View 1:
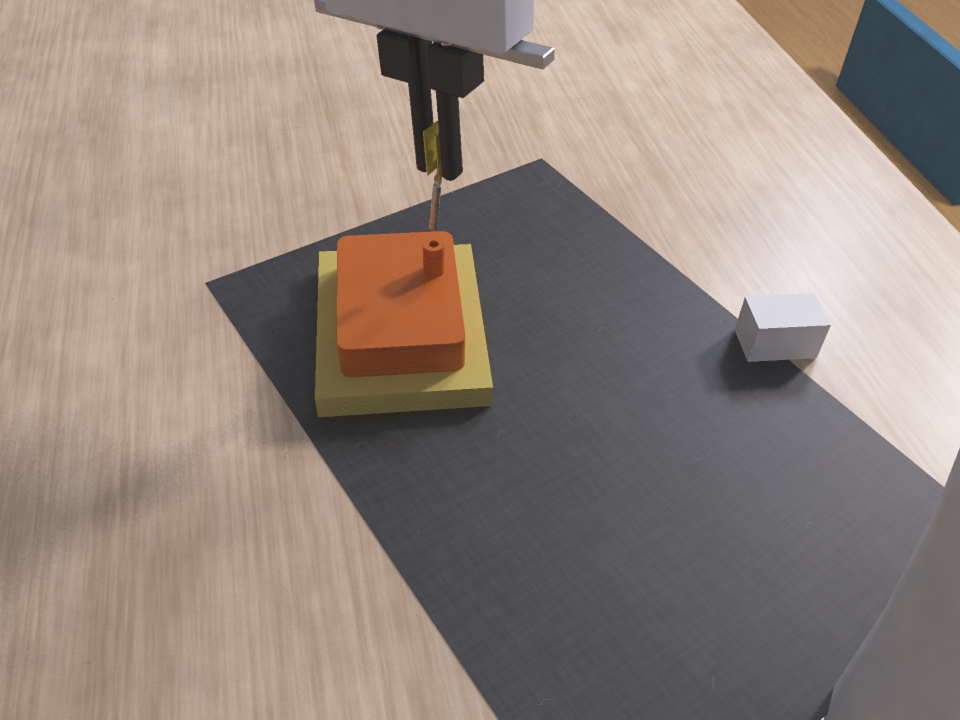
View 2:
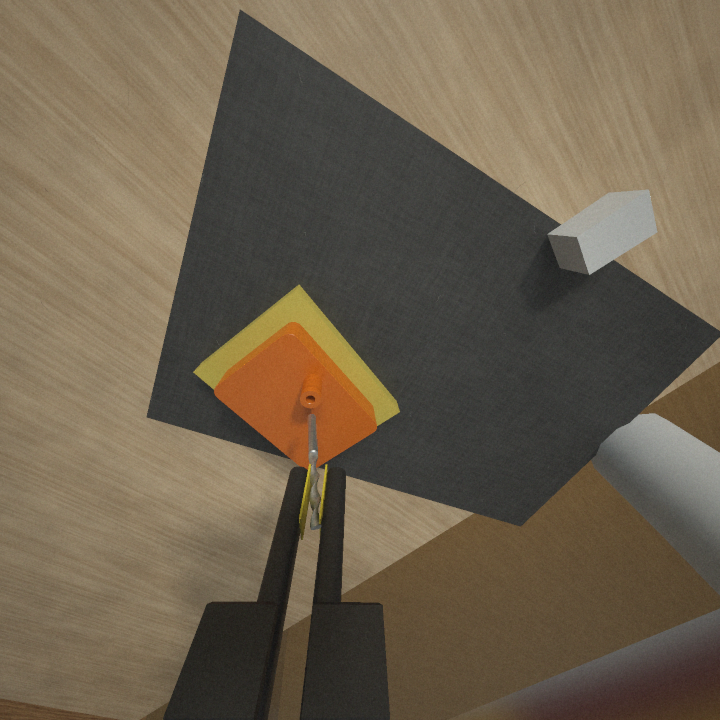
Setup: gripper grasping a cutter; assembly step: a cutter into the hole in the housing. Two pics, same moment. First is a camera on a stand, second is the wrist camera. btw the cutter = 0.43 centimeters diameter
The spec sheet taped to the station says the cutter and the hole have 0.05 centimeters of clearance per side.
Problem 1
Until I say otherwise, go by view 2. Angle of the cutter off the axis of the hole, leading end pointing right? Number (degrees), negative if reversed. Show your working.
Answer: Leading end at (311, 416)
50 mm back along its center line: (315, 494)
If it were straight, that would be at (302, 496)
The difference has a component of 12.5 px right
At about 2.63 px/mm, that's 12.5 / 2.63 = 4.8 mm
Its tail end leans asin(4.8 / 50) = 6° that way, so its leading end points left
Answer: -6
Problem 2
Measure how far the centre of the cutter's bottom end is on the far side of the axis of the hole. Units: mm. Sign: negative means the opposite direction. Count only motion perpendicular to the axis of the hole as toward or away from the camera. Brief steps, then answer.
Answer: View 2: leading end at (311, 416), hole at (310, 399)
View 1: leading end at (433, 228), hole at (433, 243)
Let g be the gap along the axis, d the offset away from view 2's camera, and s the offset to the right in view 2
s ≈ 1.8 mm
In view 2 it looks 8.8 mm out along the axis: 0.56 g + 0.83 d - 0.01 s = 8.8
In view 1 it looks 8.3 mm out along the axis: 0.78 g - 0.46 d - 0.43 s = 8.3
Solving: g = 12.8 mm, d = 2.0 mm
Answer: +2.0
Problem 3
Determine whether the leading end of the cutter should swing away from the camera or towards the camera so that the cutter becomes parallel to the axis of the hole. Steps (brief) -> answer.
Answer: If it were straight, the cutter would be seen about 37° from end-on
It's seen about 36° from end-on
Its tail end leans 37 - 36 = 1° towards the camera, so its leading end points away from the camera
Answer: Towards
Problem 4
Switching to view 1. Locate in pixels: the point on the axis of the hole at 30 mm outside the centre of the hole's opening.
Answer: (432, 198)
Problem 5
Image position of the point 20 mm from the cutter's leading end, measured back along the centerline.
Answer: (435, 198)
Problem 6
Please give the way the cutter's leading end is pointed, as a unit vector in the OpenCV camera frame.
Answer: [-0.11, 0.66, 0.75]
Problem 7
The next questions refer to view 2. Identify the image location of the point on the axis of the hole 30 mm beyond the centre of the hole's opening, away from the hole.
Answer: (305, 435)
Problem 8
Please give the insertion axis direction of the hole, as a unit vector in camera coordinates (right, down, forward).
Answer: [-0.07, -0.44, 0.89]
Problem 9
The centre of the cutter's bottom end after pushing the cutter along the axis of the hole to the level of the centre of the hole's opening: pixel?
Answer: (313, 402)
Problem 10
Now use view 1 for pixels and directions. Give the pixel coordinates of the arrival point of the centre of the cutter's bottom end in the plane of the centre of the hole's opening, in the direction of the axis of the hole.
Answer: (433, 247)
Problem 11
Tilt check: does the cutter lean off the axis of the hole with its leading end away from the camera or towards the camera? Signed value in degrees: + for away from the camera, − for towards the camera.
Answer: +3
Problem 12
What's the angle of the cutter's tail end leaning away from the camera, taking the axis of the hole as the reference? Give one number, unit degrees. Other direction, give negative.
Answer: -3
